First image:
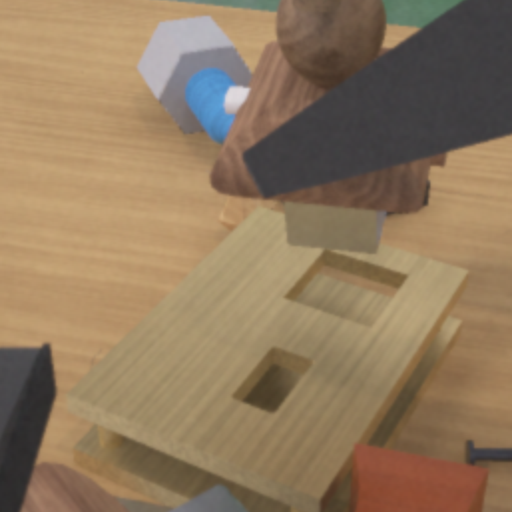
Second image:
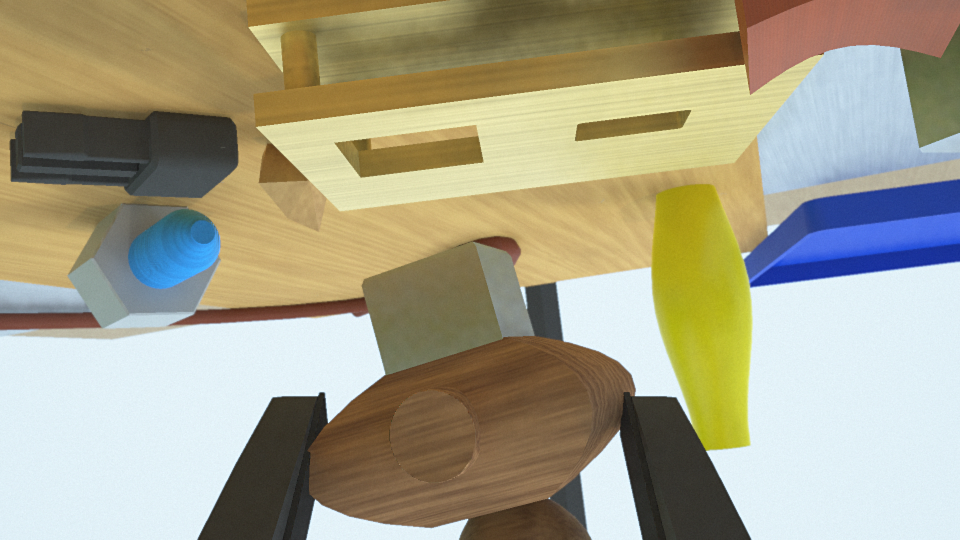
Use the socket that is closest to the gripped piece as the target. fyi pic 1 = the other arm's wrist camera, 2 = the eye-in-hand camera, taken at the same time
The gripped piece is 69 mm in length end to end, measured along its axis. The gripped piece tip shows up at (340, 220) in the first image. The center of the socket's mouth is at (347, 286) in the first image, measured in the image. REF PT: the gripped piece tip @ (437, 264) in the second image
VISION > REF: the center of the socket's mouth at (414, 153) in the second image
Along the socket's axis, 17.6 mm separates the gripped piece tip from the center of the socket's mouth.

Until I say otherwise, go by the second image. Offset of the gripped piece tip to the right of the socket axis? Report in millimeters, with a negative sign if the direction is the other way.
1.9
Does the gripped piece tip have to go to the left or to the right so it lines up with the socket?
left
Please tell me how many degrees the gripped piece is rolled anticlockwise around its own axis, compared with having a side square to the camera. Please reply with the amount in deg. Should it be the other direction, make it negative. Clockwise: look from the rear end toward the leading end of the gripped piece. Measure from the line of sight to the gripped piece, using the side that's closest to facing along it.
18.2
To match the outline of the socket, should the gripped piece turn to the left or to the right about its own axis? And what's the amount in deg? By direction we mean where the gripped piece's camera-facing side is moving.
14.9° right
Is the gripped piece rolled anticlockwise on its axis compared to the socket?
yes
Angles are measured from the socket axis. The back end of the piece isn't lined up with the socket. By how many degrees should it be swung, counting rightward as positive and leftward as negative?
-9.7°
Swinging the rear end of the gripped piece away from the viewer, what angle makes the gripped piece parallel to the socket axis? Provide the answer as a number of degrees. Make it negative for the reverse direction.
0.4
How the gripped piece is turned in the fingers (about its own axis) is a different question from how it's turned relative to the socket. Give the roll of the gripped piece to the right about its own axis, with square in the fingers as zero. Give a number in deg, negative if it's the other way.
-18.6
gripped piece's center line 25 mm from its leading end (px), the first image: (335, 124)
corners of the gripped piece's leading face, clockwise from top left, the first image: (308, 189), (388, 197), (375, 254), (290, 245)
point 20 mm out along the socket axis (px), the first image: (351, 209)
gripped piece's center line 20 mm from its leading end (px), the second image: (473, 390)
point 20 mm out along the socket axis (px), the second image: (427, 280)
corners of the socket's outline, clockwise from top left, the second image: (334, 142), (476, 124), (483, 162), (360, 177)
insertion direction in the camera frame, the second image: [-0.11, -0.98, 0.16]
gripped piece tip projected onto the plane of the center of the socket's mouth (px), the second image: (426, 154)
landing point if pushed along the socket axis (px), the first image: (336, 288)
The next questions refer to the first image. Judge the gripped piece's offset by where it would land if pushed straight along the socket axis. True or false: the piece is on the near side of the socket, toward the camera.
True
